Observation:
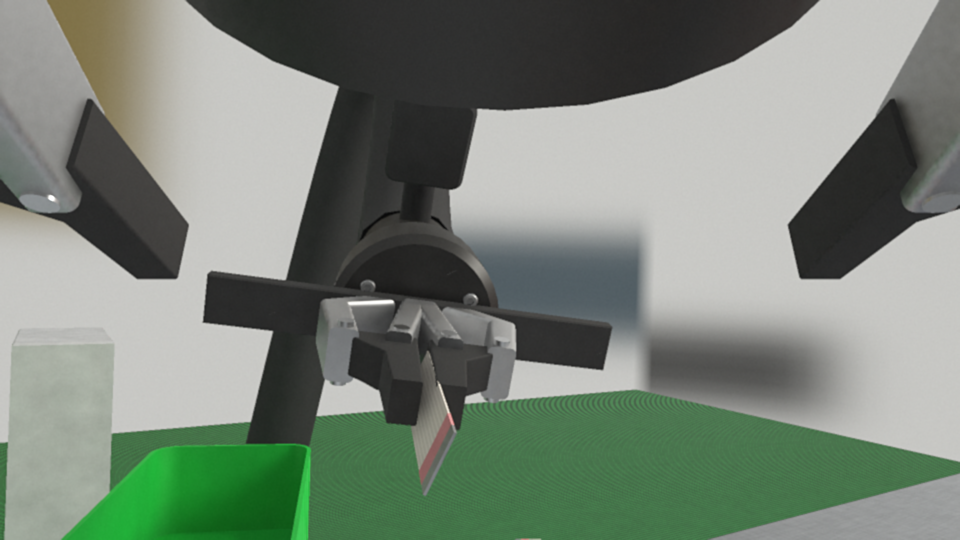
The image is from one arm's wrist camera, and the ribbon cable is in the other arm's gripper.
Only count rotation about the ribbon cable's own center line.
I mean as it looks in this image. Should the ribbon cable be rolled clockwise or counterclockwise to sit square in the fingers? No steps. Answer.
counterclockwise

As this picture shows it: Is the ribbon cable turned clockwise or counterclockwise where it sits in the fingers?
clockwise

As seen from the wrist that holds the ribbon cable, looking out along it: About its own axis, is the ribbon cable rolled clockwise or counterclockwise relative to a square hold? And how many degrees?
counterclockwise, 17°

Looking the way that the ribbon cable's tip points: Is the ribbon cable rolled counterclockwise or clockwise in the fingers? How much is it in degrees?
counterclockwise, 17°
